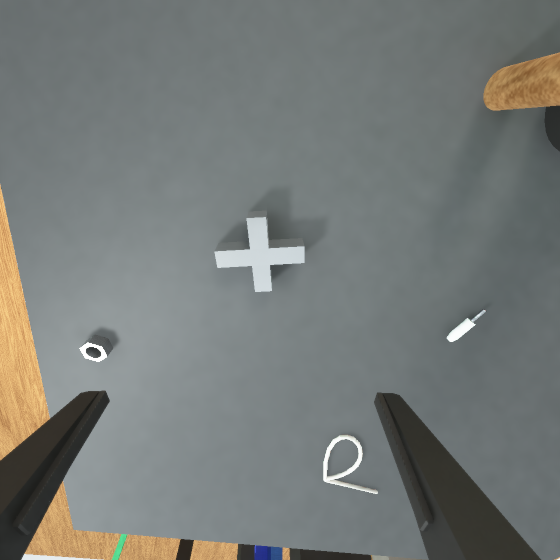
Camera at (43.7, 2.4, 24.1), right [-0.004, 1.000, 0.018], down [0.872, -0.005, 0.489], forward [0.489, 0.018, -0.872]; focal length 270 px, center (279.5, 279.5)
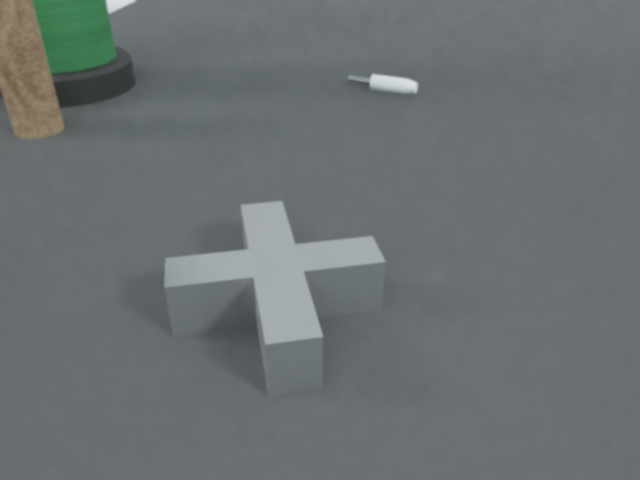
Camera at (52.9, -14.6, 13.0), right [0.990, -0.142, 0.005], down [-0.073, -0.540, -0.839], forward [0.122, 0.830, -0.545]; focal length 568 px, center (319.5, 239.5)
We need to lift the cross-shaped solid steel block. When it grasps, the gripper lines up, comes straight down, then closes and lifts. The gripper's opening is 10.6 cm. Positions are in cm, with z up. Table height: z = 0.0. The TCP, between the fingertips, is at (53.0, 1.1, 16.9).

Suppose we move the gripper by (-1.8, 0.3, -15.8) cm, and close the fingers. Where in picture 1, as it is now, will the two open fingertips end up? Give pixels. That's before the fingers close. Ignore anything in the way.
(203, 225) and (323, 228)

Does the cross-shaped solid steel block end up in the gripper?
Yes.

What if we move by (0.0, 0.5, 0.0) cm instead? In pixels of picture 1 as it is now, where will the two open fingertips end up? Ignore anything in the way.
(121, 395) and (387, 396)
